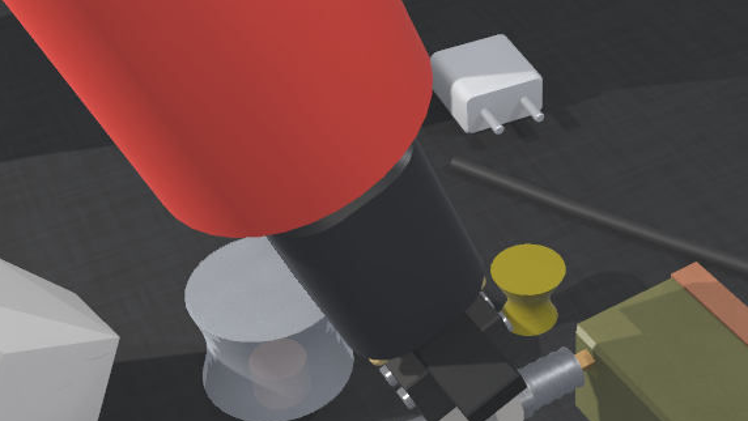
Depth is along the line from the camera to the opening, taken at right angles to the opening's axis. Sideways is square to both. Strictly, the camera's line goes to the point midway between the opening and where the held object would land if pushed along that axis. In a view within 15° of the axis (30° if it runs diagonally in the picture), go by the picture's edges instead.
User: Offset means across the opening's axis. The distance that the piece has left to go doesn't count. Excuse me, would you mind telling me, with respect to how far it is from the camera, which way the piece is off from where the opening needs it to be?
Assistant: Too near the camera

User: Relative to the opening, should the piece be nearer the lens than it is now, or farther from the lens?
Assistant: Farther

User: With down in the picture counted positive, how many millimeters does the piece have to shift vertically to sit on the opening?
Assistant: 3.6 mm
